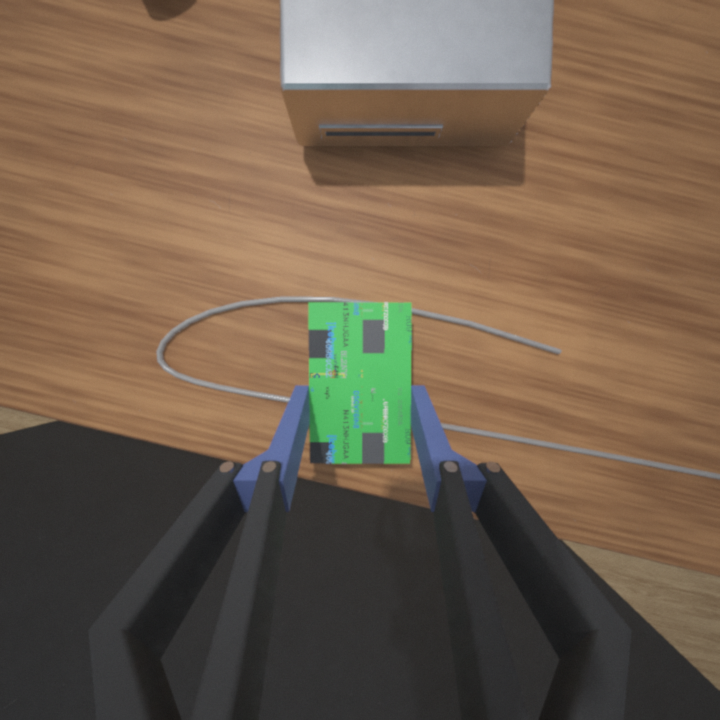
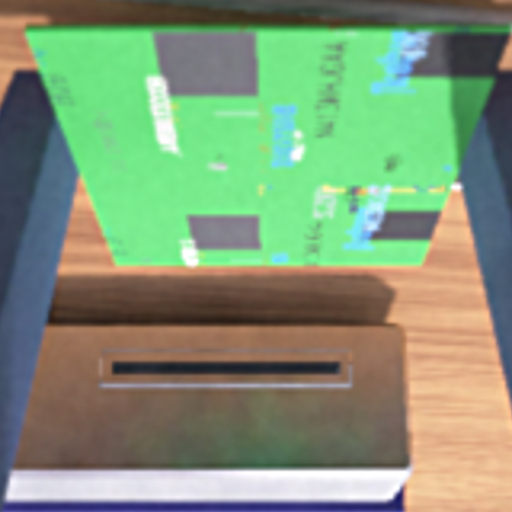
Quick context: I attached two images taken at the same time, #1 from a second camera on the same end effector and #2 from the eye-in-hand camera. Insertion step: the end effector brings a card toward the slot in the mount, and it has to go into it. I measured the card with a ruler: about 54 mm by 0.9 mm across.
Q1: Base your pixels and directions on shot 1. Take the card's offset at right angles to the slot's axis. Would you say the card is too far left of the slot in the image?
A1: Yes
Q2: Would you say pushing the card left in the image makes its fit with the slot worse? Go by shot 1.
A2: Yes
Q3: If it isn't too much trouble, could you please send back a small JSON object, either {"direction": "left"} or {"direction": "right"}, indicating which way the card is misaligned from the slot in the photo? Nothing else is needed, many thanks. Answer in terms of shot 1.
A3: {"direction": "left"}
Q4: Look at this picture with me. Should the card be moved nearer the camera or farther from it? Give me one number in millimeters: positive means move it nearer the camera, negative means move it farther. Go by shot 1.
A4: -1 mm
